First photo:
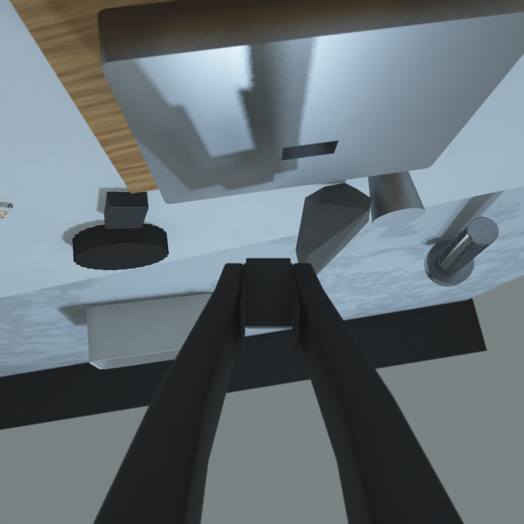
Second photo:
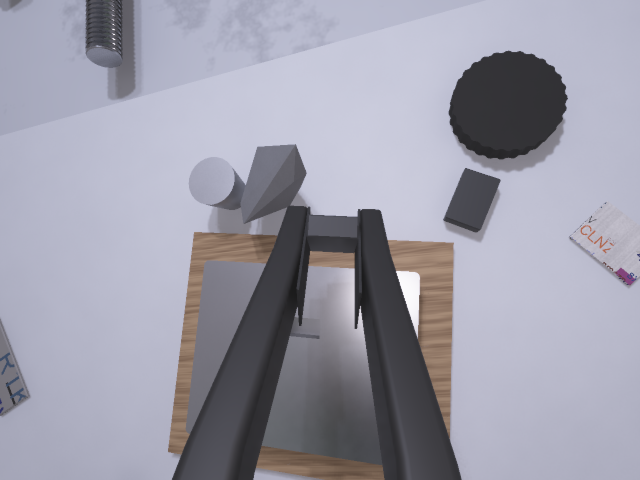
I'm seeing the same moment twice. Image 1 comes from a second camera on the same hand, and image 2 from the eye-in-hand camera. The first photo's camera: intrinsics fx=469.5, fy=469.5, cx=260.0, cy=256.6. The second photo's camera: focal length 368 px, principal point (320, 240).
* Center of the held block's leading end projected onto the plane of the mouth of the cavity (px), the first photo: (258, 199)
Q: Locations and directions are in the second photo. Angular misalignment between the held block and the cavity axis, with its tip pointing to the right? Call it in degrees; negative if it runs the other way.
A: -9
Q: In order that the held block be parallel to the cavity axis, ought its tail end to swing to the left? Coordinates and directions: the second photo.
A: Yes
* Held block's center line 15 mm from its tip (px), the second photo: (332, 234)
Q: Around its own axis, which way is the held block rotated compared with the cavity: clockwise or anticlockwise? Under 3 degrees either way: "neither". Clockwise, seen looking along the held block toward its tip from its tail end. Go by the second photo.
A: neither
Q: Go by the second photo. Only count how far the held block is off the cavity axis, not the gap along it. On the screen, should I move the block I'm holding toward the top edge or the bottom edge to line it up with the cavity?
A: bottom
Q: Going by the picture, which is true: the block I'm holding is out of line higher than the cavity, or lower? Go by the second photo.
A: higher
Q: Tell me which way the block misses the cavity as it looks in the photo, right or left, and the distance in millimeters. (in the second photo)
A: Right, 20 millimeters
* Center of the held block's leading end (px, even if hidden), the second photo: (332, 242)
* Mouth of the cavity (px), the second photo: (300, 327)
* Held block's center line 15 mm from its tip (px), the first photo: (268, 296)
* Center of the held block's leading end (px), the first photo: (268, 259)
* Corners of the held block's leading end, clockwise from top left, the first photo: (247, 257), (289, 257), (288, 261), (247, 261)
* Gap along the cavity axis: 26 mm
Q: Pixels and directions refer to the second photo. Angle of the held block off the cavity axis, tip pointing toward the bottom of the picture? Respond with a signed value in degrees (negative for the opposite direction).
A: +4
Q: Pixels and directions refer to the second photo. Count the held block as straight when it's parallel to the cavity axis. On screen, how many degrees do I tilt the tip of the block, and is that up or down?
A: 4°, up
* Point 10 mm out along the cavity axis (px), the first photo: (314, 177)
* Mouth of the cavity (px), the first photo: (309, 150)
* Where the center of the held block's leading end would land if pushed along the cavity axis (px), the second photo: (341, 250)
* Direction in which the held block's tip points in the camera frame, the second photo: [0.03, 0.21, 0.98]
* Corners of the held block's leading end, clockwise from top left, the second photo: (313, 233), (353, 235), (352, 252), (312, 250)
